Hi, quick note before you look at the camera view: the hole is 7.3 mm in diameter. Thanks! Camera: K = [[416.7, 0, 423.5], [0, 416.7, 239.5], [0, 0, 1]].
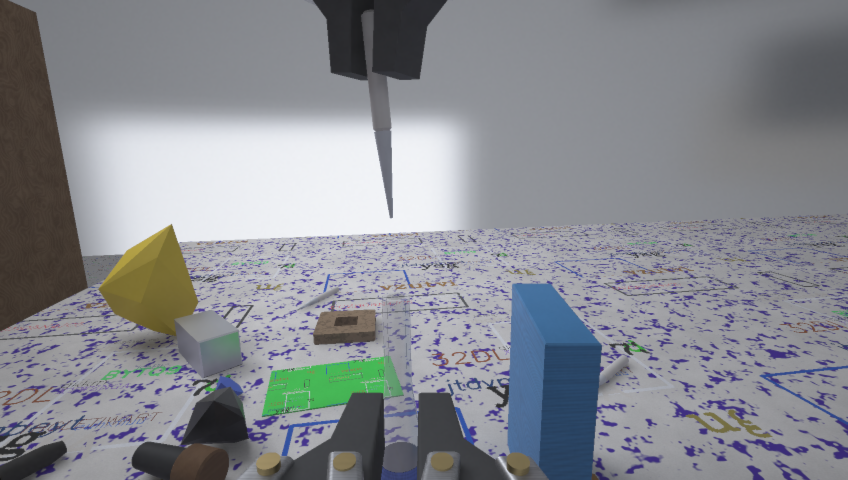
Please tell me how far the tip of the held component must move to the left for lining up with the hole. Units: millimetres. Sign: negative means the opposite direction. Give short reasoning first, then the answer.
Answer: Bottom at (391,218), hole at (395,296)
Gap along the axis ≈ 32.0 mm
Pushed straight in, it lands at (394,302)
Its miss has a component of 1.9 px to the left
Scale that way ≈ 2.62 px/mm
Offset = 1.9 / 2.62 = 0.7 mm
Answer: -0.7

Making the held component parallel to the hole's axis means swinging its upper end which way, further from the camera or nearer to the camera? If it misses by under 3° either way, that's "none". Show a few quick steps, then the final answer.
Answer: Bottom at (391,218)
50 mm back along its center line: (376,72)
If it were straight, that would be at (386,70)
The difference has a component of 1.1 px further from the camera
At about 0.57 px/mm, that's 1.1 / 0.57 = 1.9 mm
Its upper end leans asin(1.9 / 50) = 2° that way, so its bottom points nearer to the camera
Answer: none

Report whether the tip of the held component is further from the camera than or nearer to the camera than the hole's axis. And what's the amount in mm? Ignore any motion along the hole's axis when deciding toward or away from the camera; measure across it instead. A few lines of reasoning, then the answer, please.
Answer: Bottom at (391,218), hole at (395,296)
Gap along the axis ≈ 32.0 mm
Pushed straight in, it lands at (394,302)
Its miss has a component of 5.4 px nearer to the camera
Scale that way ≈ 0.9 px/mm
Offset = 5.4 / 0.9 = 6.0 mm
Answer: 6.0 mm nearer

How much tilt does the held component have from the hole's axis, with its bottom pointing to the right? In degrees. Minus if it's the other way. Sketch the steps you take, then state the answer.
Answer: Bottom at (391,218)
50 mm back along its center line: (376,72)
If it were straight, that would be at (386,70)
The difference has a component of 10.3 px to the left
At about 2.97 px/mm, that's 10.3 / 2.97 = 3.5 mm
Its upper end leans asin(3.5 / 50) = 4° that way, so its bottom points to the right
Answer: 4

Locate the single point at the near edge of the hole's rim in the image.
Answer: (395,299)

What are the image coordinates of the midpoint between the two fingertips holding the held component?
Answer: (375,76)

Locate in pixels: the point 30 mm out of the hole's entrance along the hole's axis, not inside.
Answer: (393,220)

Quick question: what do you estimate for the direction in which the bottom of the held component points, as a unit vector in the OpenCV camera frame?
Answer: [0.09, 0.98, 0.17]
